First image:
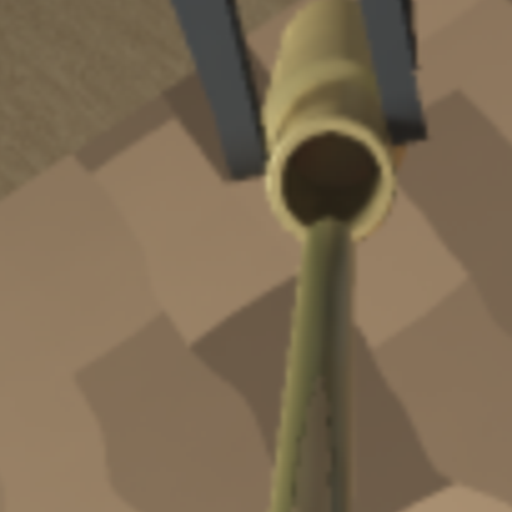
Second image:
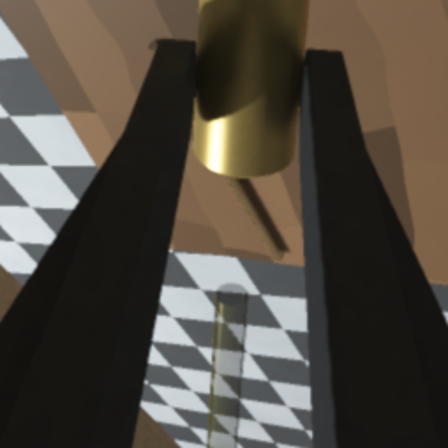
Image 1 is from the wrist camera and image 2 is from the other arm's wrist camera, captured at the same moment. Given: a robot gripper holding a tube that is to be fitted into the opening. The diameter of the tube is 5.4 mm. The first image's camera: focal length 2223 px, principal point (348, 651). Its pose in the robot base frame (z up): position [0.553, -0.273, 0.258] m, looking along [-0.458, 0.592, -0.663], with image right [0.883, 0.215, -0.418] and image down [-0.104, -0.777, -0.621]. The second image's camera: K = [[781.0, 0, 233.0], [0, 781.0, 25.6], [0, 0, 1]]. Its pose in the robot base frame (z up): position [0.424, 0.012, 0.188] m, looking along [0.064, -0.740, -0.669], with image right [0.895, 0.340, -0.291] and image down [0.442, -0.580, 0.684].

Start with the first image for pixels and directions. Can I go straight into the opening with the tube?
Yes. It's lined up and straight, so slide it straight in.
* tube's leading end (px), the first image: (329, 245)
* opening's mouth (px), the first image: (331, 183)
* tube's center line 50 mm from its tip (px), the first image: (321, 366)
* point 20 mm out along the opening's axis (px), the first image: (329, 217)
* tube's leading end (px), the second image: (232, 294)
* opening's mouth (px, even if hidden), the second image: (243, 151)
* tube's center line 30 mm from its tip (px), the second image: (223, 429)
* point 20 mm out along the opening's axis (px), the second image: (236, 261)
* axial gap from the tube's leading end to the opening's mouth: 28 mm
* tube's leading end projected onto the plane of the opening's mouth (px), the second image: (242, 145)
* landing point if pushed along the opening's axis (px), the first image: (332, 196)

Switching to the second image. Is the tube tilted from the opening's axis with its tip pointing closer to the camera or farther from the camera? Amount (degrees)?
0 degrees
